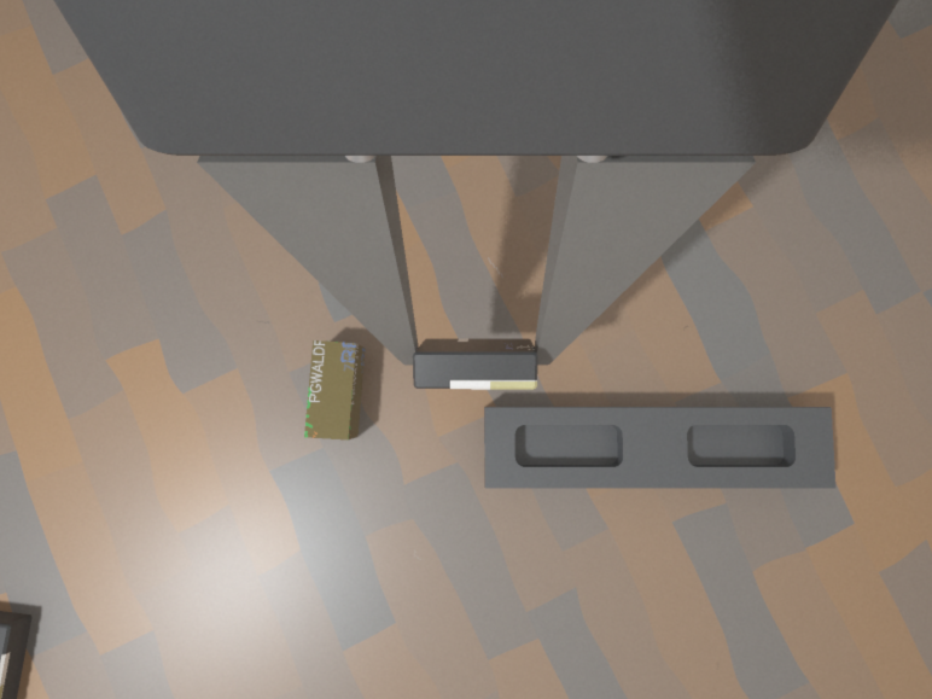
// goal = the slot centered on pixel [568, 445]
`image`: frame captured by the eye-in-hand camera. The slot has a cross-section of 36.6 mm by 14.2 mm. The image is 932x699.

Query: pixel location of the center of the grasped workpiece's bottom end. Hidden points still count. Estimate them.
(477,354)
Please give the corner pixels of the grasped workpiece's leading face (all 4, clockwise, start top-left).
(425,340), (529,340), (529,368), (426,368)
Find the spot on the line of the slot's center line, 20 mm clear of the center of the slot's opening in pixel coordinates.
(580,451)
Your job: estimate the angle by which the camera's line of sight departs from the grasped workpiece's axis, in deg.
11.2°
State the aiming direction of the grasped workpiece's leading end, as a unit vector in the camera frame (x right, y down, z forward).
[0.03, -0.20, 0.98]
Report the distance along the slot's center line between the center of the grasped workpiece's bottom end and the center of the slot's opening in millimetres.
Hard to tell from nearly end-on: roughly 8 to 28 mm. A side view would settle it.
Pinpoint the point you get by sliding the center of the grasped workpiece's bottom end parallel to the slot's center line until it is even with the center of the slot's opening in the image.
(477,361)
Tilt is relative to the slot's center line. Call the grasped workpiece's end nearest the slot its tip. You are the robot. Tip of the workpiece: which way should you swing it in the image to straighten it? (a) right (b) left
b
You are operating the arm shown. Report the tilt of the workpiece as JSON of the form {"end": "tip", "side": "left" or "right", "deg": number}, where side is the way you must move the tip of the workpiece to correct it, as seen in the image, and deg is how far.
{"end": "tip", "side": "left", "deg": 1.9}
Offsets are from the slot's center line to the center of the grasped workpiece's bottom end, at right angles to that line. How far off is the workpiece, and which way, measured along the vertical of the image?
29 mm toward the top
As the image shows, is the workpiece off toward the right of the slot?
No
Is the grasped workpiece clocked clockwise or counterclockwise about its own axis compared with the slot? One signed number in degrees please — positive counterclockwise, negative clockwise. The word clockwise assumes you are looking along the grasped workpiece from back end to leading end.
0.0
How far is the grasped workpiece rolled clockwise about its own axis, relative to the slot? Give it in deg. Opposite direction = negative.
0.0
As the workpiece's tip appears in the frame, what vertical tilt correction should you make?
Tip tilted down
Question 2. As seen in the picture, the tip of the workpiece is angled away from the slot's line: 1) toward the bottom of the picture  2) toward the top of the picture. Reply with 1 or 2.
2
